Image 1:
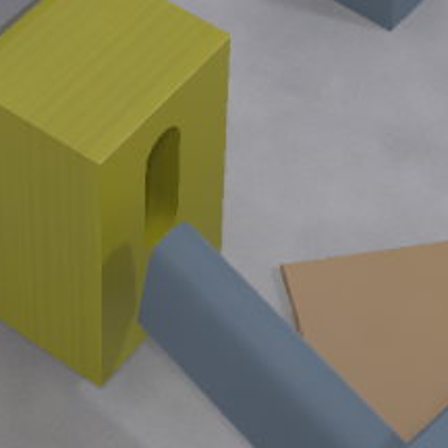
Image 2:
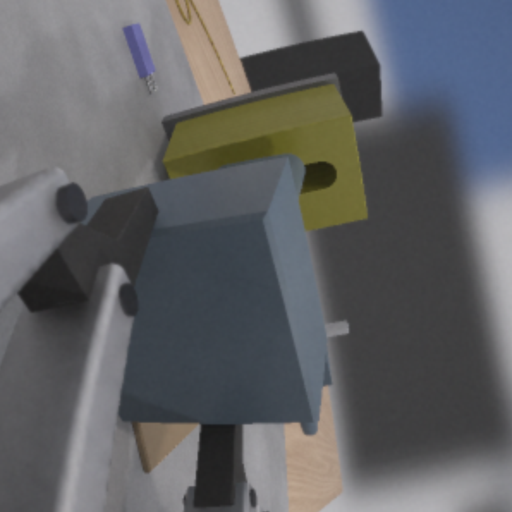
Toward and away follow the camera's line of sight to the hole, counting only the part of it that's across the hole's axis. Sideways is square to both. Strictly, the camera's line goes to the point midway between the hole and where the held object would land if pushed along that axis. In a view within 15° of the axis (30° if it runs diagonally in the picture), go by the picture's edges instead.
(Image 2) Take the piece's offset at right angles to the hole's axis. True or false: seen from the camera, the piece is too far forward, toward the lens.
True
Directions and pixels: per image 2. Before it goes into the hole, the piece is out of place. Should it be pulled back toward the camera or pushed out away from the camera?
Pushed out
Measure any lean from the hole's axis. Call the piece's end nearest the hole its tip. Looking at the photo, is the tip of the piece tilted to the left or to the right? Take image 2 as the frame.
To the right.
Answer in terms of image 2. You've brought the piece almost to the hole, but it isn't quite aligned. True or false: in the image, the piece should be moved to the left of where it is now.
False
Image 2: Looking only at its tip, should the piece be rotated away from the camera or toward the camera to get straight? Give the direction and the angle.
Toward the camera, 9°
